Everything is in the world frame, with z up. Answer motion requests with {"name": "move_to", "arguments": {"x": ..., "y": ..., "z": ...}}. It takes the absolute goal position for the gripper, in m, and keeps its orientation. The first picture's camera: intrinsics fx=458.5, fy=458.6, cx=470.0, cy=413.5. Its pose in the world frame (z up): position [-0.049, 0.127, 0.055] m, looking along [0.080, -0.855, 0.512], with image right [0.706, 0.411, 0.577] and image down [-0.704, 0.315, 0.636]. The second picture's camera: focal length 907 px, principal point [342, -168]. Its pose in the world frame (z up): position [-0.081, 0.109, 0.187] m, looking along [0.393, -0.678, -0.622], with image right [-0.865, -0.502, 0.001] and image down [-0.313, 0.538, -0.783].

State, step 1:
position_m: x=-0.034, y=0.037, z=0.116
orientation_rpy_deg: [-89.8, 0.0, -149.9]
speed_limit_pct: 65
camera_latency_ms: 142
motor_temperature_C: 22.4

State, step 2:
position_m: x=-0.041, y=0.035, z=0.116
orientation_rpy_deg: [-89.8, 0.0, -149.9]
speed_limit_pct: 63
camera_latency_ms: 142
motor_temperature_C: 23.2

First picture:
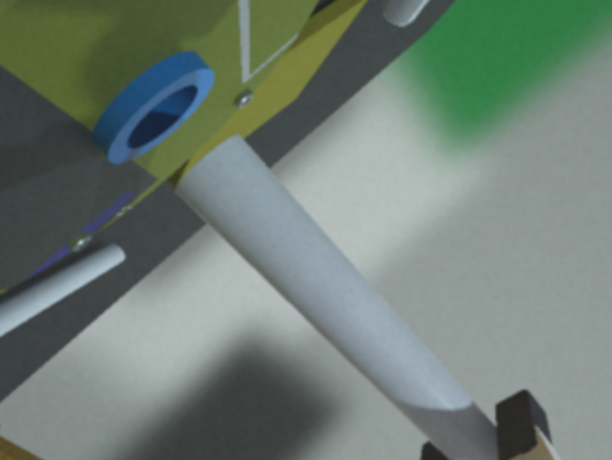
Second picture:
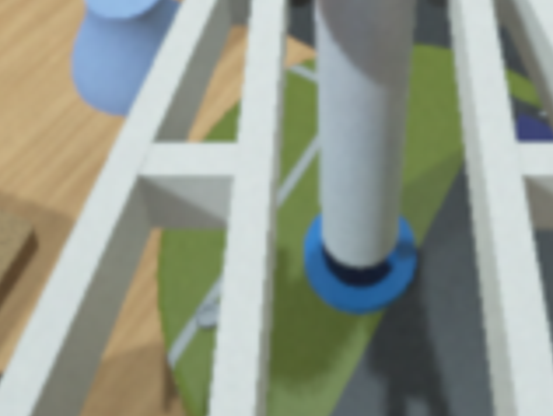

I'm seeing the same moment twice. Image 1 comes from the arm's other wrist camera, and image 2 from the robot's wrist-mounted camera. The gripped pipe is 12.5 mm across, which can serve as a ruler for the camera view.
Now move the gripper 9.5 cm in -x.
{"name": "move_to", "arguments": {"x": -0.136, "y": 0.035, "z": 0.116}}

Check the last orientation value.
[-89.8, 0.0, -149.9]

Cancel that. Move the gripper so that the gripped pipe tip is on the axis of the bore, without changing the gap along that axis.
{"name": "move_to", "arguments": {"x": -0.041, "y": 0.035, "z": 0.116}}

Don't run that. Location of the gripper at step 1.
x=-0.034, y=0.037, z=0.116
